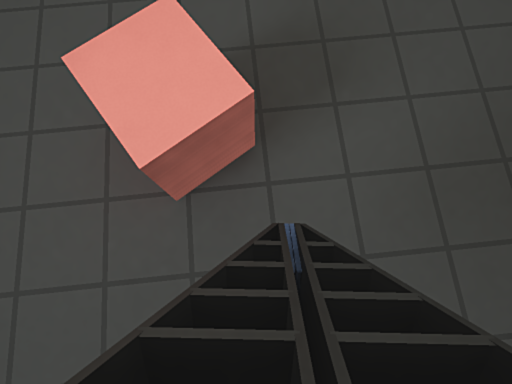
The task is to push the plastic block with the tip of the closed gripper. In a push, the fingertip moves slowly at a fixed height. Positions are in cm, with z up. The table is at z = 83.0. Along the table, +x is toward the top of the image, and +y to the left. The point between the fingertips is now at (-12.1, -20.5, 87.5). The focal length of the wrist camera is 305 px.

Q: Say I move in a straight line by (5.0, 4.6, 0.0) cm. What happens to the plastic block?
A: It slides, and turns clockwise by about 15° (seen from above).

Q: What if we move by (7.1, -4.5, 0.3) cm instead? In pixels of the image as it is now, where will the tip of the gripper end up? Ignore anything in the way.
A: (403, 51)

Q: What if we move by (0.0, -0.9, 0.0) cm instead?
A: (315, 241)

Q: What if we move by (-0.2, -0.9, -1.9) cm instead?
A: (305, 250)
